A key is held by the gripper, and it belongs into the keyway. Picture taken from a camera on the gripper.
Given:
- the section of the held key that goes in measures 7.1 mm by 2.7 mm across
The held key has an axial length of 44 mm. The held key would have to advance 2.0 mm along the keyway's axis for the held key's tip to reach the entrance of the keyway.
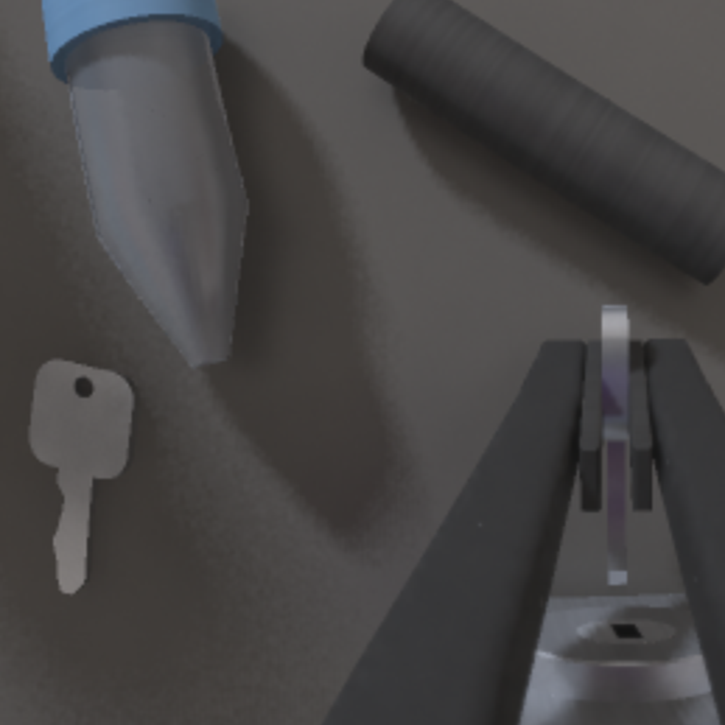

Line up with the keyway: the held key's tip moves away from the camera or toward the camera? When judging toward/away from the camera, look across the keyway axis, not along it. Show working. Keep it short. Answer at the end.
Tip at [617, 582], keyway at [626, 631]
Gap along the axis ≈ 2.0 mm
Pushed straight in, it lands at [617, 594]
Its miss has a component of 36.7 px away from the camera
Scale that way ≈ 1.61 px/mm
Offset = 36.7 / 1.61 = 22.8 mm
Answer: toward
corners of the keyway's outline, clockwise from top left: [610, 624], [634, 624], [643, 638], [618, 639]
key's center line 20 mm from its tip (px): [616, 460]
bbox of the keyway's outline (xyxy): [610, 624, 643, 639]
